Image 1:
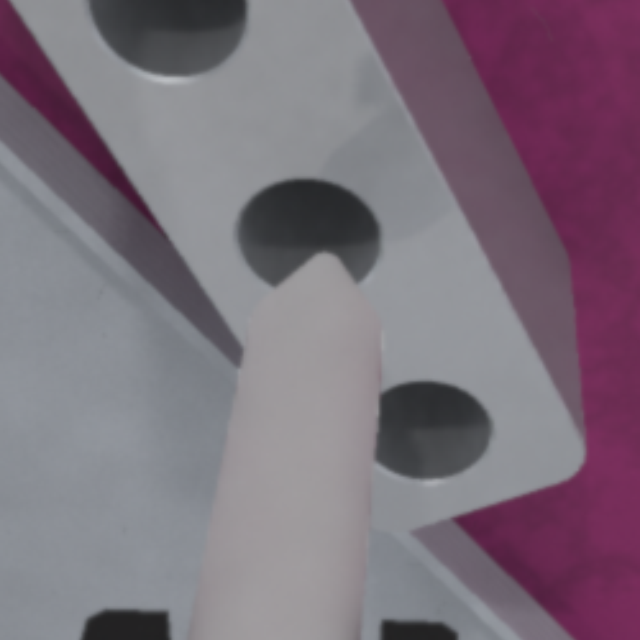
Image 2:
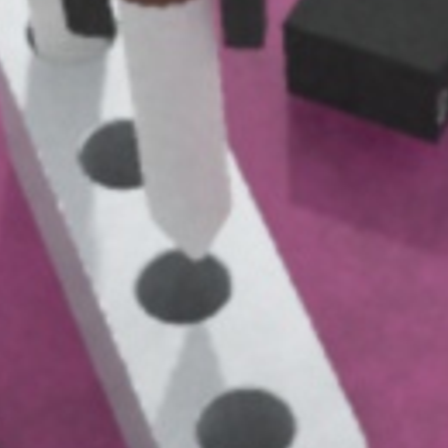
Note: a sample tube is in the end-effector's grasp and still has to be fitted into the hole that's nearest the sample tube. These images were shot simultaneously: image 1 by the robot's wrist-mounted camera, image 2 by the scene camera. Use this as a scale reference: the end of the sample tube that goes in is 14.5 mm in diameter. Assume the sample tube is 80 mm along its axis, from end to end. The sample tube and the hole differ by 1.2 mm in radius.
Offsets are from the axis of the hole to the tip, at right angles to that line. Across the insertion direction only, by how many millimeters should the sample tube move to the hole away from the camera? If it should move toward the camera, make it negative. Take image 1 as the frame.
+2.3 mm
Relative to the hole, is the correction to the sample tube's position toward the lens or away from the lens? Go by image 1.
Away from the lens
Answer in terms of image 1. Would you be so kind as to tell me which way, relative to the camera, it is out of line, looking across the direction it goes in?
Toward the camera
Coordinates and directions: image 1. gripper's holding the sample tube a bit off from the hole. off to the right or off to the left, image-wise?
to the right
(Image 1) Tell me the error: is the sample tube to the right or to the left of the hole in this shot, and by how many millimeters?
To the right, 2.3 millimeters
